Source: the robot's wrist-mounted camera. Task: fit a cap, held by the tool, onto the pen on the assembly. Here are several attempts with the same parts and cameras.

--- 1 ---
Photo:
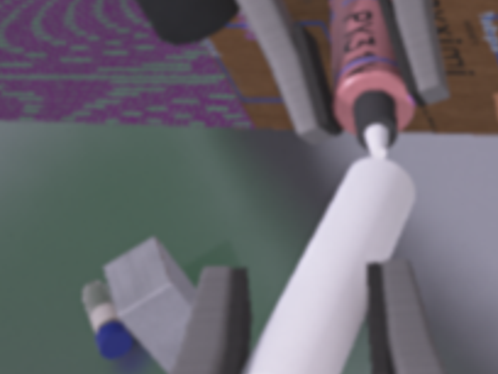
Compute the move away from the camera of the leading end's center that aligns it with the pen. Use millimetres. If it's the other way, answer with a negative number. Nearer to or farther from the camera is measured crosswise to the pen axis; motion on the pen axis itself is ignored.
+3
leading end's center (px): (381, 185)
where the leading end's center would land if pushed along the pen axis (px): (377, 141)
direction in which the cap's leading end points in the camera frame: [0.33, -0.48, 0.81]

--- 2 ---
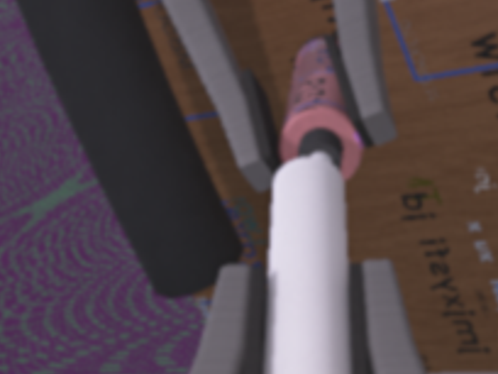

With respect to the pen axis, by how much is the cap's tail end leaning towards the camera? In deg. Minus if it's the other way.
-19

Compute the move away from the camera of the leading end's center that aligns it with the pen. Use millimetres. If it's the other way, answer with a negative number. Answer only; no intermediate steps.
0
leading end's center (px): (308, 184)
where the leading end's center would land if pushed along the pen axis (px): (309, 174)
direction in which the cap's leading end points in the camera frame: [-0.02, -0.48, 0.88]

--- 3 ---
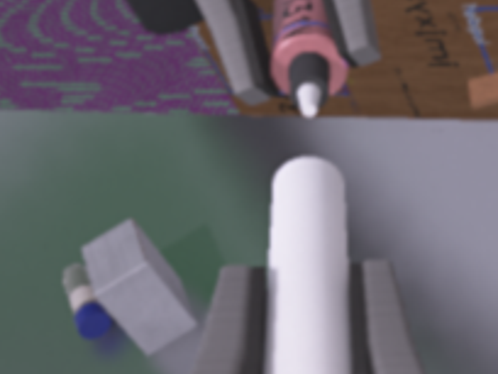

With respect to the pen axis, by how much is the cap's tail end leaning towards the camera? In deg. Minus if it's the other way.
0

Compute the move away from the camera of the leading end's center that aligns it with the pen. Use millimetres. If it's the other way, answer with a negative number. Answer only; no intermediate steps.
0
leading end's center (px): (308, 184)
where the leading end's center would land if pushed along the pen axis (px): (309, 110)
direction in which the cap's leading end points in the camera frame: [-0.02, -0.48, 0.88]
